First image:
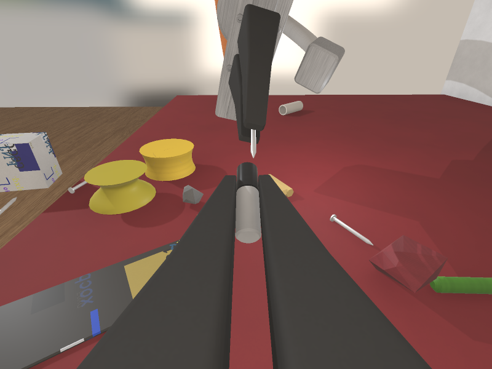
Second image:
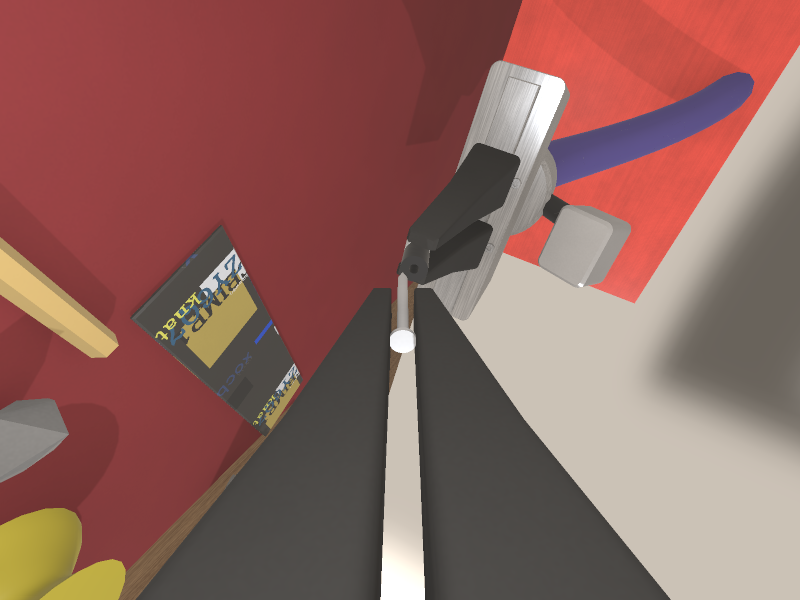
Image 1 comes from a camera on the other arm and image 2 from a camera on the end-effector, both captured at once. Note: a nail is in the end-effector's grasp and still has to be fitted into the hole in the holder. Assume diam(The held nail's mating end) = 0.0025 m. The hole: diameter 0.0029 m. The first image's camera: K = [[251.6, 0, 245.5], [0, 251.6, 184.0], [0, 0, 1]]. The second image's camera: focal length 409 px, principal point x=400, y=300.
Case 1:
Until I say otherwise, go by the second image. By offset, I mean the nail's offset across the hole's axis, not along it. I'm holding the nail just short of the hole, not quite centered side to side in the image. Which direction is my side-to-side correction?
Rightward.
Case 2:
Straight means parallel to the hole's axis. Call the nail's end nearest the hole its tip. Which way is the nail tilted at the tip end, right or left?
Left
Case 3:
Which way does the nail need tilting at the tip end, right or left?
Right
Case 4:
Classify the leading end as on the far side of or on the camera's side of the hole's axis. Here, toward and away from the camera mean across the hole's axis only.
Camera's side
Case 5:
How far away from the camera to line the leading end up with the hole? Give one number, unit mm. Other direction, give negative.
3.2
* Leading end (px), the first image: x=253, y=157
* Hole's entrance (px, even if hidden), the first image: x=247, y=169
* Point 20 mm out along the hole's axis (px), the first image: x=246, y=140
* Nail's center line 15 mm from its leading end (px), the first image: x=253, y=135
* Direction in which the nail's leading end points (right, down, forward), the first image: [-0.02, 0.78, -0.62]
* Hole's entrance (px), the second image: x=414, y=269
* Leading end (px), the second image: x=402, y=273
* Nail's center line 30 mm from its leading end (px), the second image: x=402, y=334
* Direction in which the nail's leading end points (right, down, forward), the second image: [0.00, -0.47, 0.88]
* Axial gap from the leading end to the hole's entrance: 11.3 mm
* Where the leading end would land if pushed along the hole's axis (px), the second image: x=406, y=257
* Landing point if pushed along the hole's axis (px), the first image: x=254, y=175
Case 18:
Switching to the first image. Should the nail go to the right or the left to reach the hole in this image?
The left
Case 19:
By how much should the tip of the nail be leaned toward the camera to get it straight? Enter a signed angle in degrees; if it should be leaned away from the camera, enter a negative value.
5°
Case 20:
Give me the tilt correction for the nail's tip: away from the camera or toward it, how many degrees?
Toward the camera, 5°
